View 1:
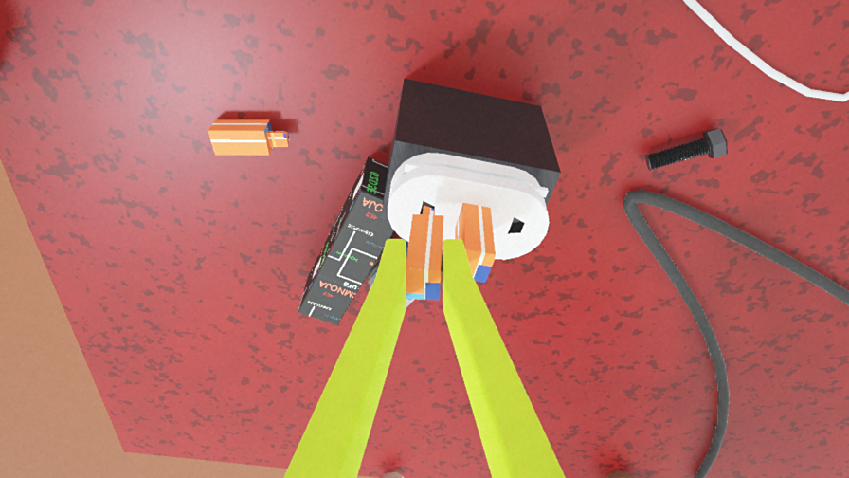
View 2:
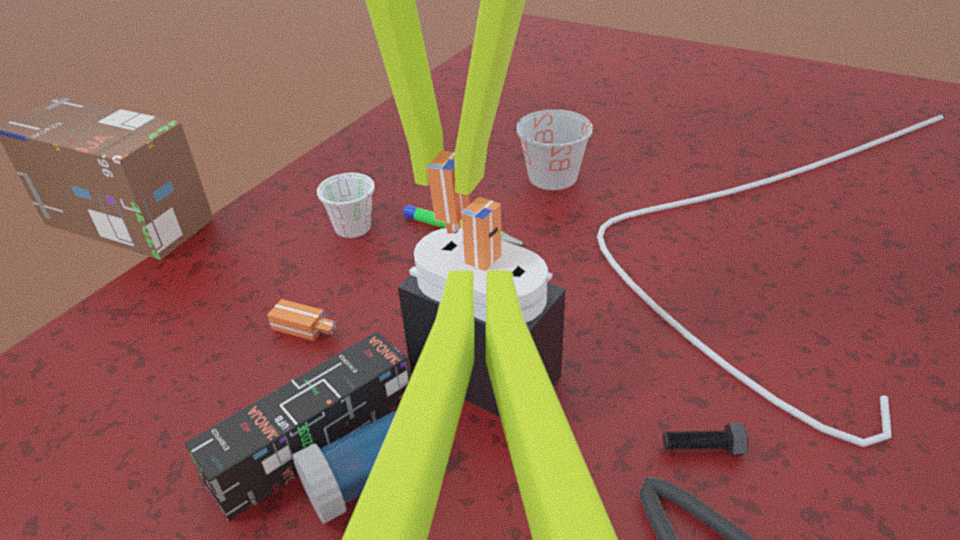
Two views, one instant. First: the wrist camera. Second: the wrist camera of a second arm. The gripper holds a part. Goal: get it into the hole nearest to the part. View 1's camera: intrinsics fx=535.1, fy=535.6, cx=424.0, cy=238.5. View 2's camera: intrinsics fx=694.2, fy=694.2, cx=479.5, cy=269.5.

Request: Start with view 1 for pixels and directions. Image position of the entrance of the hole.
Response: (427, 210)
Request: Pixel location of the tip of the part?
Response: (429, 213)
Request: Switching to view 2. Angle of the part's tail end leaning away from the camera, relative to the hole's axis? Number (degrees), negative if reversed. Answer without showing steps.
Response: -1
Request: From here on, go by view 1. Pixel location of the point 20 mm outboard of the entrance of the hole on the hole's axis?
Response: (425, 246)
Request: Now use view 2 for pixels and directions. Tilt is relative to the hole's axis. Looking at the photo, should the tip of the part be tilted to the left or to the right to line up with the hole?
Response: To the left.
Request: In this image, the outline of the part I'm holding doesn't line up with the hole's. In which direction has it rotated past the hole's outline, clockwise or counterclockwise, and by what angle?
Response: Counterclockwise, 11°.
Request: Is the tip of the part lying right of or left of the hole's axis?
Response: Right
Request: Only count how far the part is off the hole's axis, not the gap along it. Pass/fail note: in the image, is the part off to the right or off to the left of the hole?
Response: Off to the right
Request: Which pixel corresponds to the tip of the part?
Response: (454, 230)
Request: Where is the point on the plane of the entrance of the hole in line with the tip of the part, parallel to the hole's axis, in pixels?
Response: (455, 242)
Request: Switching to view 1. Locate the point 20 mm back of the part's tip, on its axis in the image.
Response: (425, 252)
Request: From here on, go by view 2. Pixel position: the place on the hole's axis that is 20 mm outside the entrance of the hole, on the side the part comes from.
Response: (447, 208)
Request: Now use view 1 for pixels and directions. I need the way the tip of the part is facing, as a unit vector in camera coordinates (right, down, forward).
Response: [0.06, -0.67, 0.74]
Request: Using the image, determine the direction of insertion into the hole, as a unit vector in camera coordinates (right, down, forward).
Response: [0.03, -0.64, 0.77]
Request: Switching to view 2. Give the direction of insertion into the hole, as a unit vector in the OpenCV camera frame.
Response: [0.04, 0.78, 0.63]
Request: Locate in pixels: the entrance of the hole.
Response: (450, 246)
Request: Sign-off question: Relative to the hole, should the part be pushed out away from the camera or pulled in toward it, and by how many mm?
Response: In toward the camera, 2.9 mm
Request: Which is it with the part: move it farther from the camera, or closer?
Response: Move it closer to the camera, 2.9 mm.
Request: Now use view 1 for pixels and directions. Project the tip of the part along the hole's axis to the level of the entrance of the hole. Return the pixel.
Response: (429, 202)
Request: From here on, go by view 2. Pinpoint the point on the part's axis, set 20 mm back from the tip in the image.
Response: (449, 190)
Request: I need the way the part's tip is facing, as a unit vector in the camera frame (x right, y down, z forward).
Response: [0.08, 0.76, 0.64]
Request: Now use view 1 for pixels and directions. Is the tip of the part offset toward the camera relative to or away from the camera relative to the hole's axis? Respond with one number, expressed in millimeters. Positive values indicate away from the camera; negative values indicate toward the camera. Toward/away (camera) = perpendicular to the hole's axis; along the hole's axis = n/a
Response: -3.8
